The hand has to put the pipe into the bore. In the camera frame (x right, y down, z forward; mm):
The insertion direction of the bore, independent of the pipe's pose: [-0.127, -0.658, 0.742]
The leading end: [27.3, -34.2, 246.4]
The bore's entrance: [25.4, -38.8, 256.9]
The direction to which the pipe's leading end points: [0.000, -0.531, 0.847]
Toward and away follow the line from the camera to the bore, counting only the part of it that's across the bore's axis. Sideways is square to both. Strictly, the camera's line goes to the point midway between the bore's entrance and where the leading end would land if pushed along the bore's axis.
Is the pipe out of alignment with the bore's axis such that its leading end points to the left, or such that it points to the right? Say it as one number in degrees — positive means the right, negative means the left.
3

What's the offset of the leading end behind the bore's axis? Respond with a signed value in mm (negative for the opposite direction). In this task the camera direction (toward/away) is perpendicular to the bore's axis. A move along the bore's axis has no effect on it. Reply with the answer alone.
-3.1

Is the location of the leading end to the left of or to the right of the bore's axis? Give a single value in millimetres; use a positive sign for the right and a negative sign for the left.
1.7

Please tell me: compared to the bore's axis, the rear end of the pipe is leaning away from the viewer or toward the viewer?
toward
